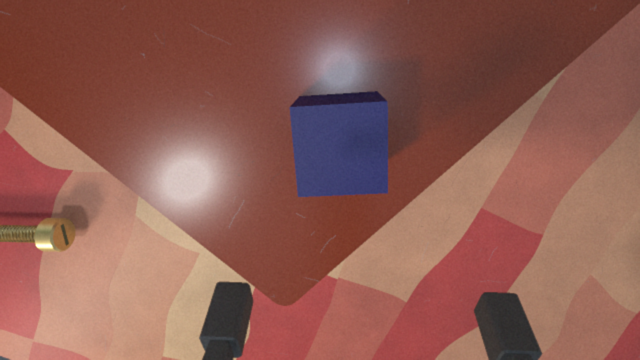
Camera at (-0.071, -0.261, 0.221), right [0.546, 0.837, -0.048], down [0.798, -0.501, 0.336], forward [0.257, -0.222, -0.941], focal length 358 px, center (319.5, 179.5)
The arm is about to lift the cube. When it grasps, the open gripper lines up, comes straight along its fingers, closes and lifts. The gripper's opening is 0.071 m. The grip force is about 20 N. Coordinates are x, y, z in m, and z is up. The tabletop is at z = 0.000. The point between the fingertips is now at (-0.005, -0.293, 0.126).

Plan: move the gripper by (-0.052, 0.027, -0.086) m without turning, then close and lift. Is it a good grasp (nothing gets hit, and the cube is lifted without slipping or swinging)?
No.

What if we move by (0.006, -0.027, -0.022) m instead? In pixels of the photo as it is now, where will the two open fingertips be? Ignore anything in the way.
(219, 297) and (397, 304)
